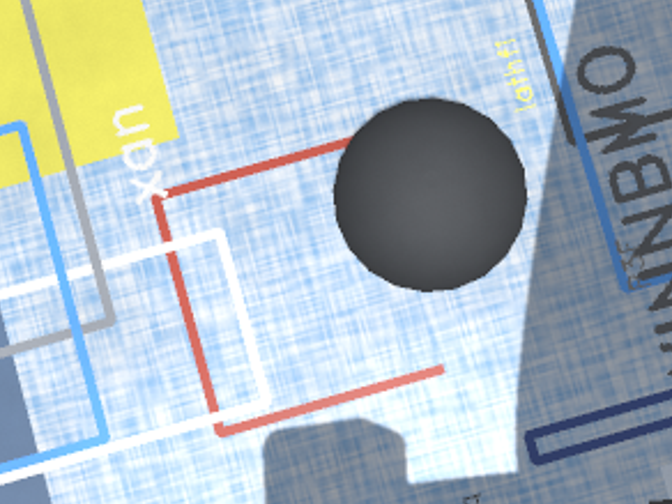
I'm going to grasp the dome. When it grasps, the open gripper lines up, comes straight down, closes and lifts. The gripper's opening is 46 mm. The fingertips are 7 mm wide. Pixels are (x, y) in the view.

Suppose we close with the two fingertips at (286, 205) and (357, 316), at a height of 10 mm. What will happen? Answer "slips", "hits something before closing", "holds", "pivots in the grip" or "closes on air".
closes on air
